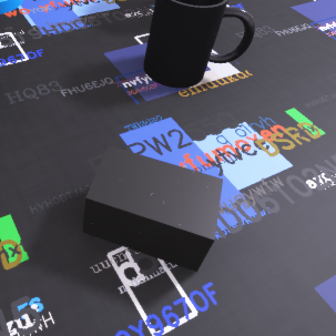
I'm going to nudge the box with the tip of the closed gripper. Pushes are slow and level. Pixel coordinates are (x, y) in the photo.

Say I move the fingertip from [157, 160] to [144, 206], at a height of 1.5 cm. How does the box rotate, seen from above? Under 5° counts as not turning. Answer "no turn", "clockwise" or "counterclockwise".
counterclockwise
